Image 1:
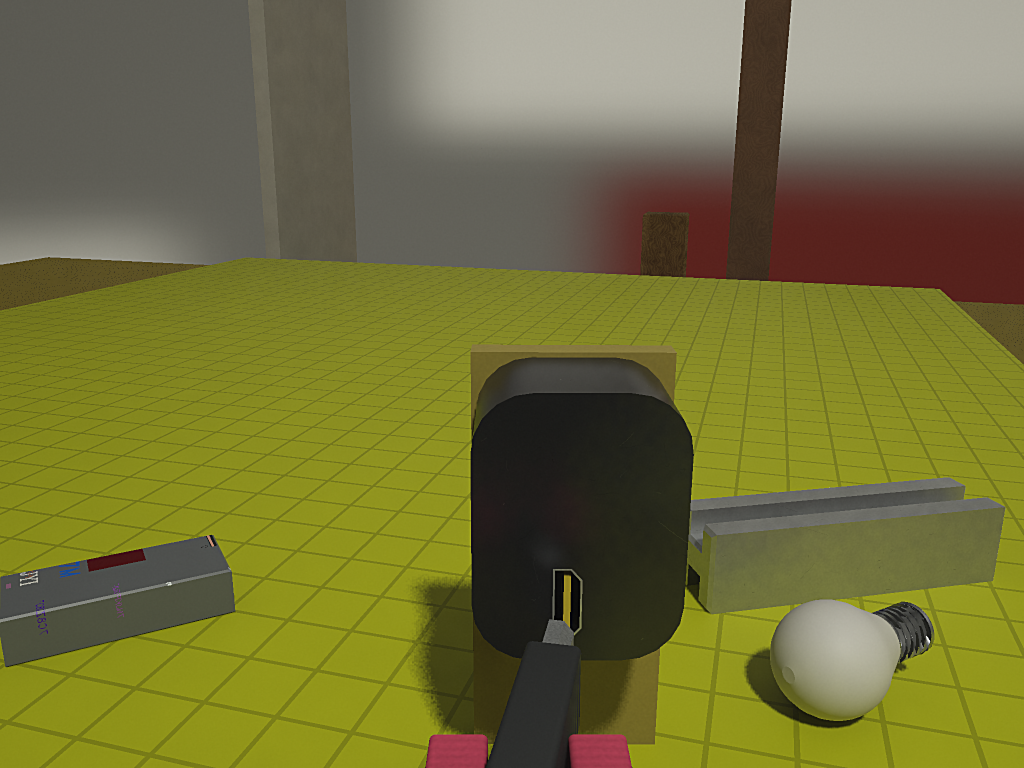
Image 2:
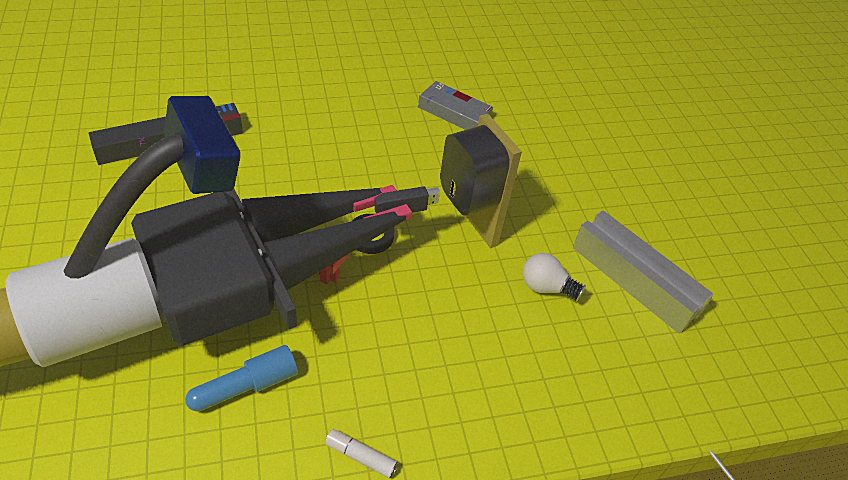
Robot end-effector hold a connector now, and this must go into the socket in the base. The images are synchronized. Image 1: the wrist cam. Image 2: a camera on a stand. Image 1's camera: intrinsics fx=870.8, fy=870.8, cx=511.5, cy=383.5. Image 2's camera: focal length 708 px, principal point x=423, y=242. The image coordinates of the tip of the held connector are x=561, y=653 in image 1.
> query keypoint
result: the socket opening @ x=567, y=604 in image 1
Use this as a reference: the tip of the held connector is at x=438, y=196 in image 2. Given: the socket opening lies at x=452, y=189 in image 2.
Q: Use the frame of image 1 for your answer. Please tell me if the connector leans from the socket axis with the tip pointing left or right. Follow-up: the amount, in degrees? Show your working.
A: Tip at x=561, y=653
20 mm back along its center line: x=542, y=724
If it were straight, that would be at x=568, y=724
The difference has a component of 25.1 px left
At about 6.24 px/mm, that's 25.1 / 6.24 = 4.0 mm
Its rear end leans asin(4.0 / 20) = 12° that way, so its tip points right
Answer: Right, 12°
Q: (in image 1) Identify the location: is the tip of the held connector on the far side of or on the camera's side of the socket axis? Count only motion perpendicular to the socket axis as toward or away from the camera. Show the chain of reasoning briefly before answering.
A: Image 1: tip at x=561, y=653, socket at x=567, y=604
Image 2: tip at x=438, y=196, socket at x=452, y=189
Let g be the gap along the axis, d the offset away from image 1's camera, and s the offset to the right in image 1
s ≈ -2.1 mm
In image 1 it looks 8.5 mm out along the axis: 0.5 g + 0.87 d + 0.01 s = 8.5
In image 2 it looks 11.5 mm out along the axis: 0.9 g + 0.3 d - 0.31 s = 11.5
Solving: g = 10.9 mm, d = 3.5 mm
Answer: Far side
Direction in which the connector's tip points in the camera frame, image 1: [0.20, -0.28, 0.94]
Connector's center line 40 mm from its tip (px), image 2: x=383, y=205
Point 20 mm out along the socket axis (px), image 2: x=428, y=197
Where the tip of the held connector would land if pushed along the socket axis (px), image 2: x=451, y=191
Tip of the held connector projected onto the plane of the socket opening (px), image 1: x=558, y=622
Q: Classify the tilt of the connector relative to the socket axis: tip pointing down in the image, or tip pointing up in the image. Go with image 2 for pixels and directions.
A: Down
